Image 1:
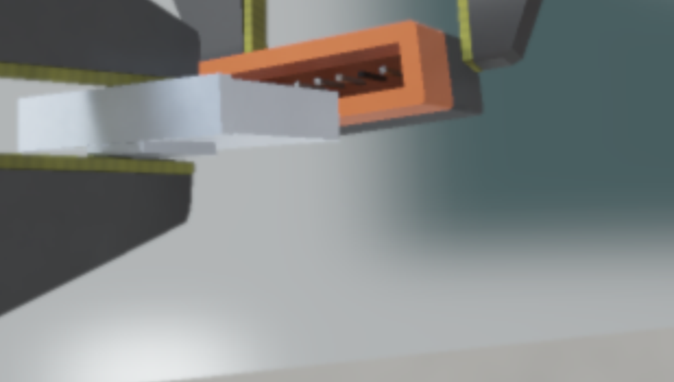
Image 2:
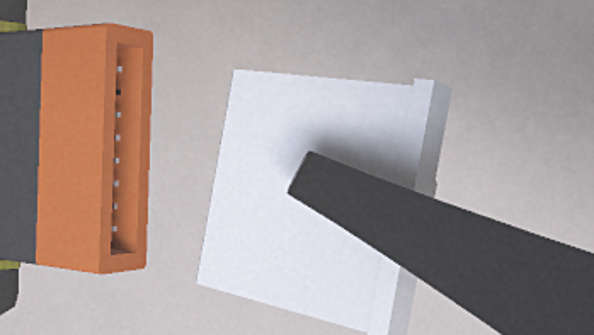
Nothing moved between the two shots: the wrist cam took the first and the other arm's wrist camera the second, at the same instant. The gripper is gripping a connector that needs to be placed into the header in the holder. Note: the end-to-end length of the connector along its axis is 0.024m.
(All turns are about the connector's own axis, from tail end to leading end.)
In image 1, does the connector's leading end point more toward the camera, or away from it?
away

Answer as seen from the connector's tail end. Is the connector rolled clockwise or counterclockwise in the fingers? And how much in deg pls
counterclockwise, 7°

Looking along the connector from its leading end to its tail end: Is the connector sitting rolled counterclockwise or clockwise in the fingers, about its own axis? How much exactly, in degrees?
clockwise, 7°

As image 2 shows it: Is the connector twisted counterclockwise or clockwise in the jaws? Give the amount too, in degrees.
counterclockwise, 7°

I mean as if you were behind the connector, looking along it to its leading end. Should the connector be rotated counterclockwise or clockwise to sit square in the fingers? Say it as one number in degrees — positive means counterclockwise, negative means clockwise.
-7
